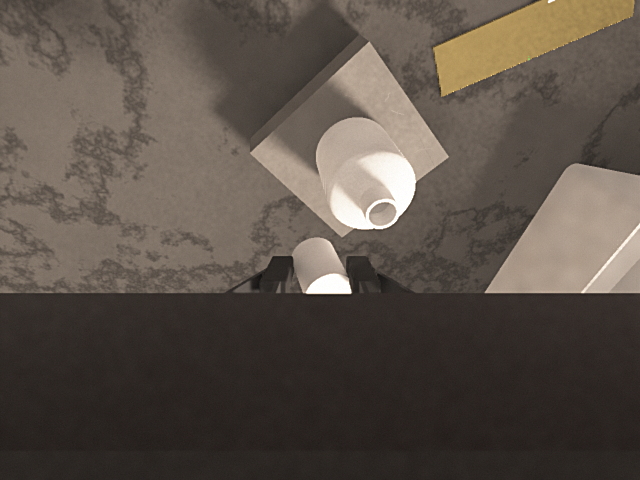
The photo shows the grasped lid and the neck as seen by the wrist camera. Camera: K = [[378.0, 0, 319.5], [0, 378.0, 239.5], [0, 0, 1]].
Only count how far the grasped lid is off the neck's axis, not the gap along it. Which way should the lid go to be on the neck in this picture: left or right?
right
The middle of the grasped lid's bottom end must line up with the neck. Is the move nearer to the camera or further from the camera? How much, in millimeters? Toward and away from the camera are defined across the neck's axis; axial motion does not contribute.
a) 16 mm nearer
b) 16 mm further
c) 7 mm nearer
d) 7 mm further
c
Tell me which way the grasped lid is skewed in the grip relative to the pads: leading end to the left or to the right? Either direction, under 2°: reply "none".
left
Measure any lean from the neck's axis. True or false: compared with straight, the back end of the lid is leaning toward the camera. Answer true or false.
false
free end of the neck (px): (382, 214)
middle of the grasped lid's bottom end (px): (312, 255)
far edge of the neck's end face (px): (385, 227)
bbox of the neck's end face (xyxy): [365, 198, 399, 228]
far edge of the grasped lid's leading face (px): (318, 269)
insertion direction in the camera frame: [-0.13, -0.59, 0.79]
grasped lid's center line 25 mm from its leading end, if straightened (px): (319, 292)
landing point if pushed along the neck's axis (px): (311, 249)
